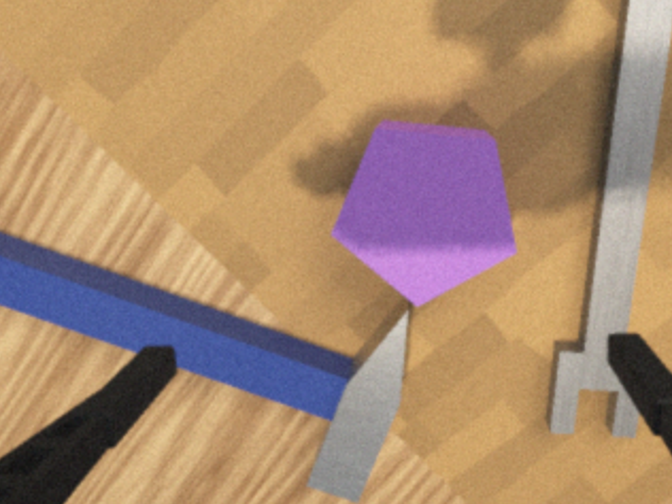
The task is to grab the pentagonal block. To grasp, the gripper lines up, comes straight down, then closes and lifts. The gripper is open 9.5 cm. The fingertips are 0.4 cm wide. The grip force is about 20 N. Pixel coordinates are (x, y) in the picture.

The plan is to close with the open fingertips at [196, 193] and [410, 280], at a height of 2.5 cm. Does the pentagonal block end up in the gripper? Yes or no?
No
